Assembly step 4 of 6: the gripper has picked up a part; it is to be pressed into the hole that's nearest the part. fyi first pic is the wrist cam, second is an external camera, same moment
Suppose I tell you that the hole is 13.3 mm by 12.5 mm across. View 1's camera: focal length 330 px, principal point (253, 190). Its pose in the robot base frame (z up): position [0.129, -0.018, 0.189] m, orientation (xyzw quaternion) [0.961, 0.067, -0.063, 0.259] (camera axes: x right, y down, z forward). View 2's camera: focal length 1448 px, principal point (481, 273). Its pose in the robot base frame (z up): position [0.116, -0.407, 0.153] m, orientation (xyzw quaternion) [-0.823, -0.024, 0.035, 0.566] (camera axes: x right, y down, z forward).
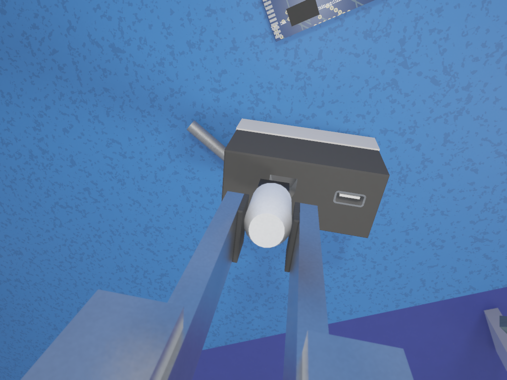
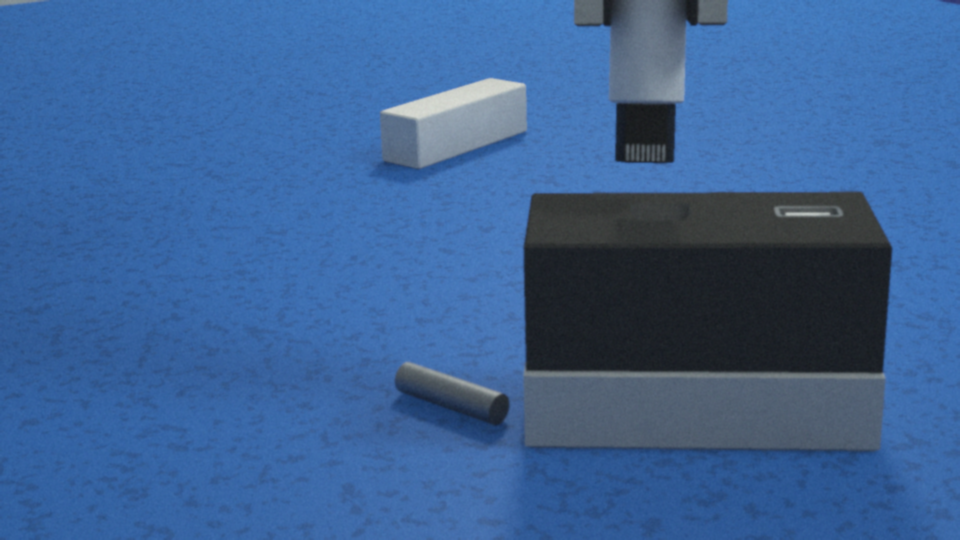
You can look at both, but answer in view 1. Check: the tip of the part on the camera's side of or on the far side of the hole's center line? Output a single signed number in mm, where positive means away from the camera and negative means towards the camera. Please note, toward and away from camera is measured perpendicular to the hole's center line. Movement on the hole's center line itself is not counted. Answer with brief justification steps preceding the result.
View 1: leading end at (272, 193), hole at (282, 188)
View 2: leading end at (644, 161), hole at (660, 212)
Let g be the gap along the axis, d the offset away from view 1's camera, and s the offset to the right in view 1
s ≈ -3.7 mm
In view 1 it looks 3.2 mm out along the axis: 0.49 g + 0.87 d + 0.02 s = 3.2
In view 2 it looks 11.2 mm out along the axis: 0.95 g - 0.32 d = 11.2
Solving: g = 11.0 mm, d = -2.4 mm
So: -2.4
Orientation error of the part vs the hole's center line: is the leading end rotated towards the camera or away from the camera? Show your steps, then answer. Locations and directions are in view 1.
Leading end at (272, 193)
30 mm back along its center line: (269, 216)
If it were straight, that would be at (264, 233)
The difference has a component of 15.9 px towards the camera
At about 2.17 px/mm, that's 15.9 / 2.17 = 7.3 mm
Its tail end leans asin(7.3 / 30) = 14° that way, so its leading end points away from the camera
So: away
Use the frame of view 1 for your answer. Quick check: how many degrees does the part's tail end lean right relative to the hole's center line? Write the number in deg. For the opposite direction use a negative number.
1
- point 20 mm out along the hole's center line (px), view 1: (278, 210)
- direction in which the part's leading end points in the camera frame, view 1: [0.10, -0.27, 0.96]
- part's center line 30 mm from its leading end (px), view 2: (648, 25)
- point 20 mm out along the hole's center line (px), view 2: (661, 125)
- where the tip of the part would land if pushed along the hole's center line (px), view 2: (644, 208)
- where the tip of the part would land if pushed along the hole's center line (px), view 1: (275, 182)
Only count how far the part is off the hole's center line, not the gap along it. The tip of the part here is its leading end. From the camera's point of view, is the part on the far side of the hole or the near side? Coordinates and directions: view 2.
The far side
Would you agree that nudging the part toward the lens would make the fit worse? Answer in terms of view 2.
No
